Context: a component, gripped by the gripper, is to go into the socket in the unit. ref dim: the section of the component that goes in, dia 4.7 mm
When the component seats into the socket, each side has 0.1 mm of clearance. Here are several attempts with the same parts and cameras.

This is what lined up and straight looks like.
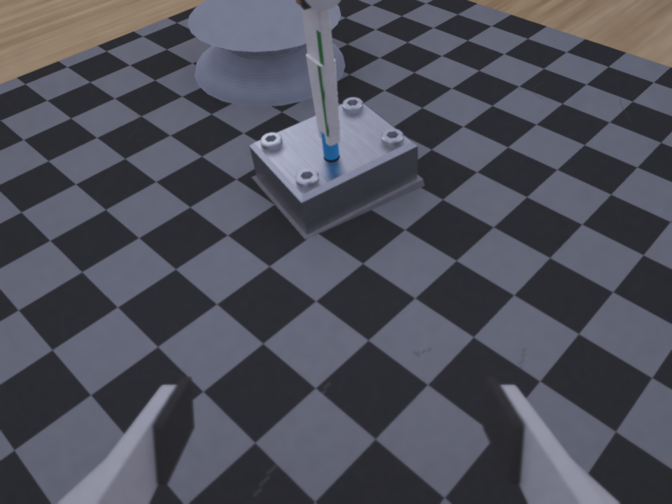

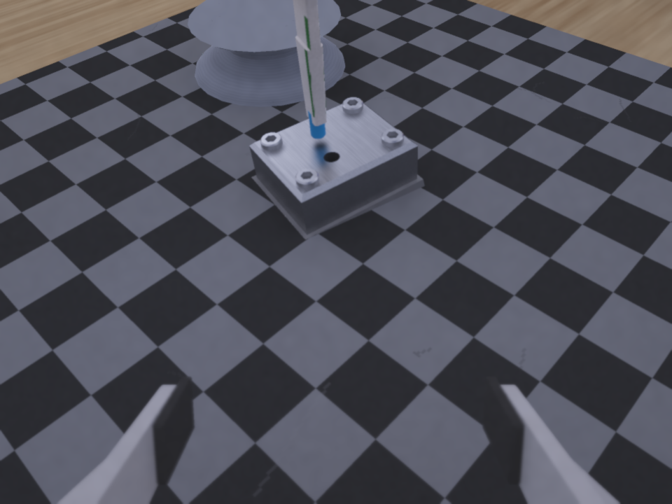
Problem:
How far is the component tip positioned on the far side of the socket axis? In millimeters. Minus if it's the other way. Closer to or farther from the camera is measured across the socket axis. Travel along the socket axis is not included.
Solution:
9.2
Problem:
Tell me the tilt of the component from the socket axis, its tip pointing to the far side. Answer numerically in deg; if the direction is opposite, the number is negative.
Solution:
4
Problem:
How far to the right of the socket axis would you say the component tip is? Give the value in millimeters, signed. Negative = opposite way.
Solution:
-3.2
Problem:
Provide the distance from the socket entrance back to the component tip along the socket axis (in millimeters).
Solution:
2.1 mm

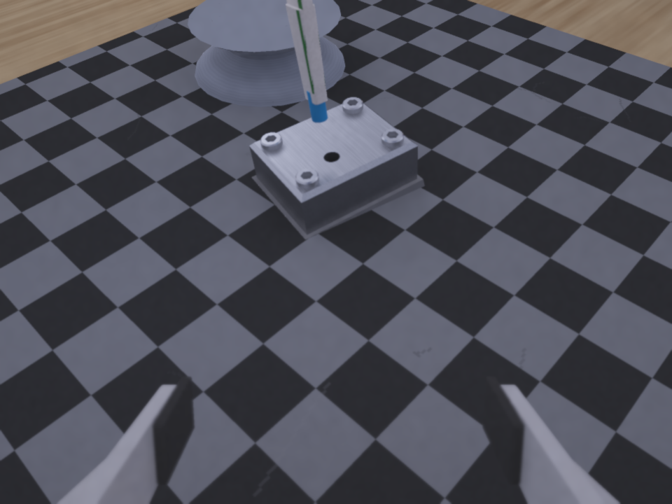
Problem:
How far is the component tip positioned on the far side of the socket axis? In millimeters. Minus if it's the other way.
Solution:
2.5
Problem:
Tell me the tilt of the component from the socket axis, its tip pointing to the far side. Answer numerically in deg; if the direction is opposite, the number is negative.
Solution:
-8
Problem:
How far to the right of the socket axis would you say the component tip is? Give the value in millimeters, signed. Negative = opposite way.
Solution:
-2.1
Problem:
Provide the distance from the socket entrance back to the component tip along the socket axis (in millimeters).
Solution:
12.1 mm

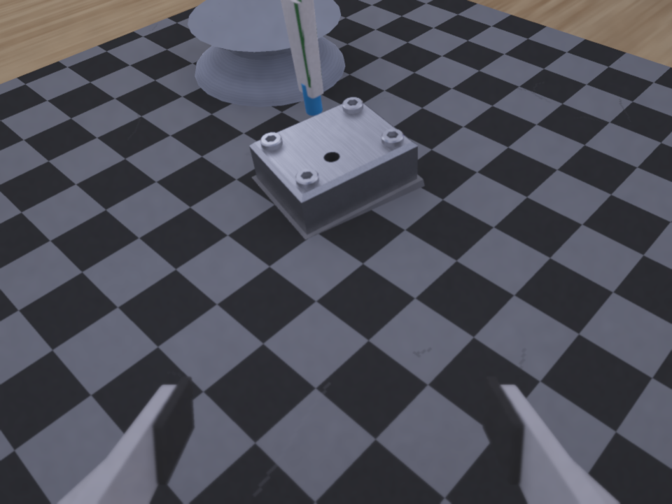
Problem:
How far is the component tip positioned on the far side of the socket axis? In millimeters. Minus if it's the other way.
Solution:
-1.2
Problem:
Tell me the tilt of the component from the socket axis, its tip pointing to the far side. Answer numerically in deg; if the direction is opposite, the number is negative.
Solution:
-1
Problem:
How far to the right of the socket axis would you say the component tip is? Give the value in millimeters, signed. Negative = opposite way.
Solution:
-3.4
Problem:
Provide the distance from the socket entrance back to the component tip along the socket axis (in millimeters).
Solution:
17.5 mm

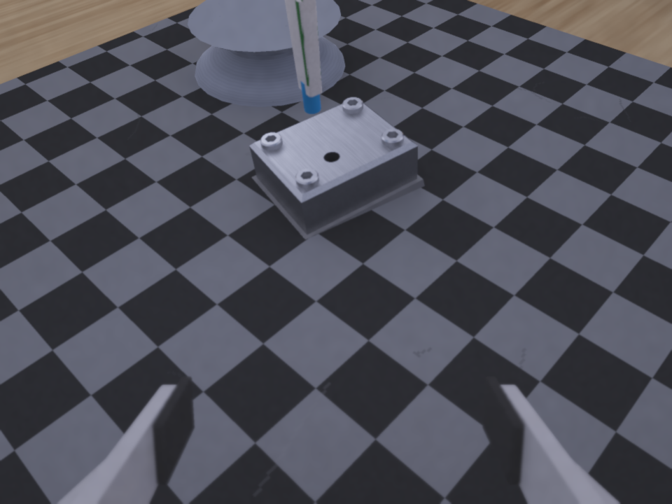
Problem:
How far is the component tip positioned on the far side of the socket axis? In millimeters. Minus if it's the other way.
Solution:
-1.6
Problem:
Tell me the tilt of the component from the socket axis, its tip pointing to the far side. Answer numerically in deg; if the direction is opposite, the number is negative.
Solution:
0
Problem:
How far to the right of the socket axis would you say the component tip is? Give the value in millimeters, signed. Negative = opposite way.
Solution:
-3.8
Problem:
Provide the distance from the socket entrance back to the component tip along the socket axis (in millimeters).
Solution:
18.4 mm

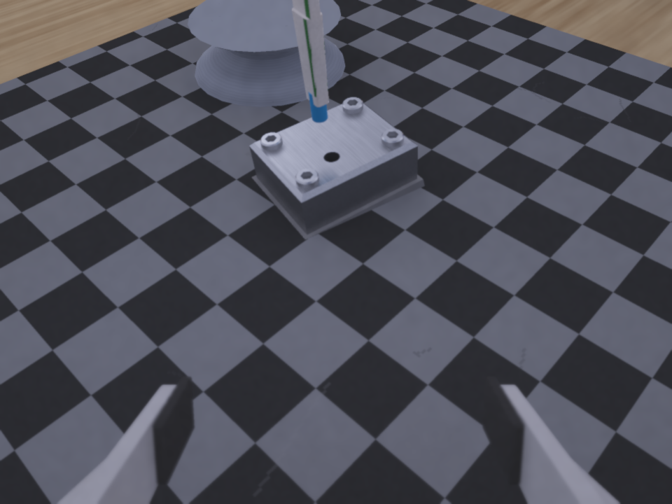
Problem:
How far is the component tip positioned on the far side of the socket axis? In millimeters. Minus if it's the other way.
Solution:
4.1
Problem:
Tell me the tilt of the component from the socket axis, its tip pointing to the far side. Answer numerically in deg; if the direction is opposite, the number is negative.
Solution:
0
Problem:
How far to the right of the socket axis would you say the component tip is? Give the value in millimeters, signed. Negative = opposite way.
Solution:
-2.1
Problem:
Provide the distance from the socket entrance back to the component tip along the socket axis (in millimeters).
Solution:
11.3 mm

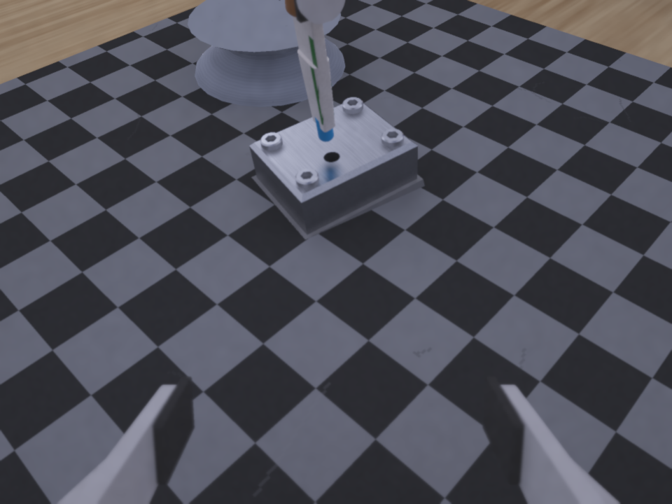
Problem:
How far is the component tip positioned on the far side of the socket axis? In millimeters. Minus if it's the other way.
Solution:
3.0
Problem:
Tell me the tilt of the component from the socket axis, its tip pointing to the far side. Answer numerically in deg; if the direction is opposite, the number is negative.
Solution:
15
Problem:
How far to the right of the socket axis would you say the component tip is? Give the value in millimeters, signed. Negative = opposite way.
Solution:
-0.9
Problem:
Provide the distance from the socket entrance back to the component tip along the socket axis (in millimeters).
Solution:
5.7 mm

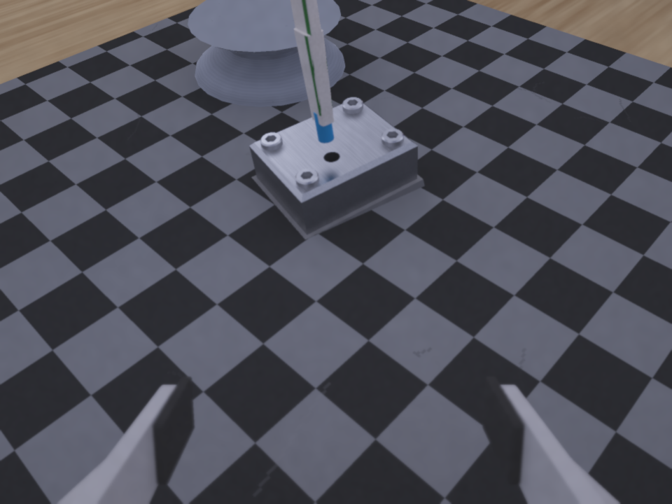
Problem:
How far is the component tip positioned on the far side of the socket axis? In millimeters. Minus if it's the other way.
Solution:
-0.3
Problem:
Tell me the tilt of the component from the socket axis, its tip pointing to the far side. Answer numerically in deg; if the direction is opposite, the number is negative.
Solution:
-7
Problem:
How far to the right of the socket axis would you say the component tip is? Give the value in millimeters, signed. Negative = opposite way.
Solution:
-1.0
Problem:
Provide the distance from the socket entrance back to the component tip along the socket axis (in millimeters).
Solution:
6.9 mm
